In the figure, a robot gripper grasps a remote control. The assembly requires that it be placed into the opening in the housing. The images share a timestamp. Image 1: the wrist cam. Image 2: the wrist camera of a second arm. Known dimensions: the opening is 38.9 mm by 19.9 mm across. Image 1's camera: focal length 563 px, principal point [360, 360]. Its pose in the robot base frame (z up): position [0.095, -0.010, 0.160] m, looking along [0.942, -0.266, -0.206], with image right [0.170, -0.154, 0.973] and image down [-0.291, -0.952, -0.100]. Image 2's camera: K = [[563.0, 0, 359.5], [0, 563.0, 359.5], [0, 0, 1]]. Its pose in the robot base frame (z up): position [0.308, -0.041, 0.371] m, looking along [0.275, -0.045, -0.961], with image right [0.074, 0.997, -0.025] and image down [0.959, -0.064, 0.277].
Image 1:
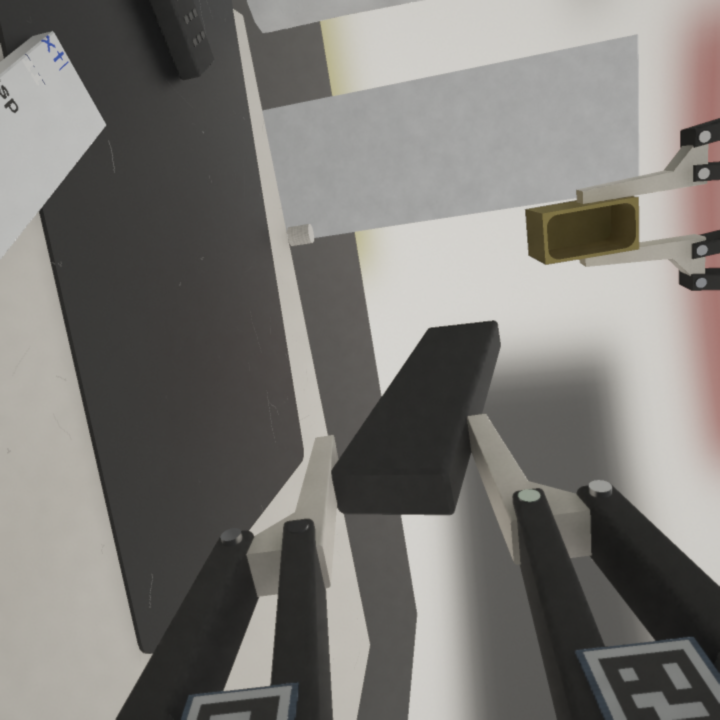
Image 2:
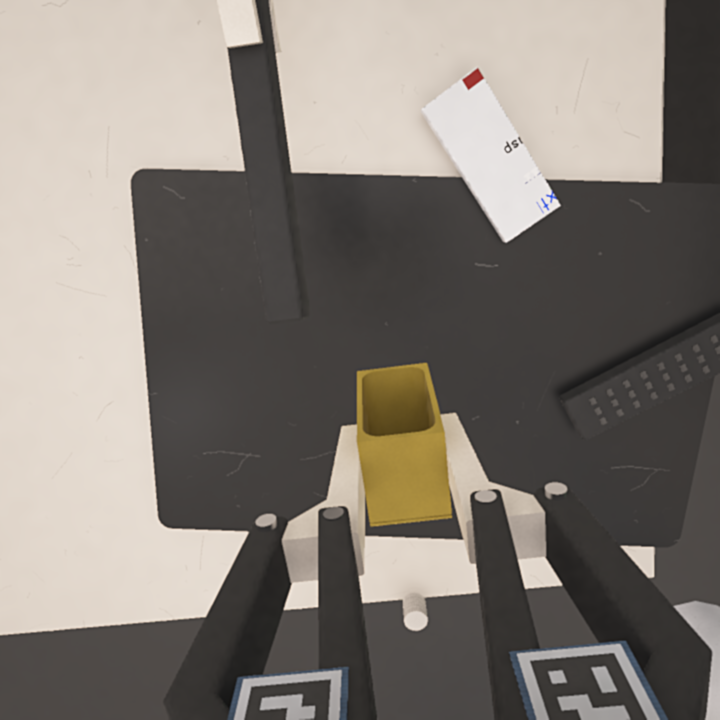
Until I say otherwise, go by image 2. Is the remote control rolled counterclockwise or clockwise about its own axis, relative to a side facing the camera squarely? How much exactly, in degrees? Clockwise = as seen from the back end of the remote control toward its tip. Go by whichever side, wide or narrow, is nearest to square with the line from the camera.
Clockwise, 7°
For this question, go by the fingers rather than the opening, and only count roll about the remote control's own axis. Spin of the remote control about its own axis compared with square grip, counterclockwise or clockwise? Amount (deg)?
Counterclockwise, 3°
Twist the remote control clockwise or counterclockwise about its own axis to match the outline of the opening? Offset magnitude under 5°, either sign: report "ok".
ok
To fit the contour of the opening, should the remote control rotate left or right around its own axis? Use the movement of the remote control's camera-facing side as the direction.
Left
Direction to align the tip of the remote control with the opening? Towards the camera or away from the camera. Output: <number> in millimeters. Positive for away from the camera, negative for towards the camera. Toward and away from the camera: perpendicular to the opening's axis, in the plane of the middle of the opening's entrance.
-65.8
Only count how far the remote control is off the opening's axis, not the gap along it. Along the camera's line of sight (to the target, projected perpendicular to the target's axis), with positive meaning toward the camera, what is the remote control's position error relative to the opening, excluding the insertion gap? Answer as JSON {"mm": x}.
{"mm": -65.8}
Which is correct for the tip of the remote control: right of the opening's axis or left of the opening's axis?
Left
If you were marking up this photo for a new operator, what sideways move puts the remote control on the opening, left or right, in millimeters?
Right, 30.7 mm
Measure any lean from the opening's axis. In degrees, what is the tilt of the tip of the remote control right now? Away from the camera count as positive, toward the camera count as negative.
-18°
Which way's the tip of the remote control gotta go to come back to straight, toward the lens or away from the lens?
Away
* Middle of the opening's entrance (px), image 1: [591, 231]
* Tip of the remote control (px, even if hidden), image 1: [463, 337]
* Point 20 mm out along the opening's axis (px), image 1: [610, 237]
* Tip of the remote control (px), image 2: [290, 320]
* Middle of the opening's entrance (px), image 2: [395, 398]
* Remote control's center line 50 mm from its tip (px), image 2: [272, 191]
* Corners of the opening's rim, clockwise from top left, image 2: [361, 372], [422, 365], [437, 429], [362, 438]
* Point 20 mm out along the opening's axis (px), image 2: [388, 336]
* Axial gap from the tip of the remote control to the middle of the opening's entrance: 5.5 mm
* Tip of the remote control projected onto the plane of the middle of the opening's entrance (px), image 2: [292, 333]
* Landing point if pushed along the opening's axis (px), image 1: [461, 334]
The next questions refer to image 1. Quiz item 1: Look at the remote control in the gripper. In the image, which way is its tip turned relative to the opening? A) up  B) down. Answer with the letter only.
A
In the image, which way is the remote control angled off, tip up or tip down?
Tip up
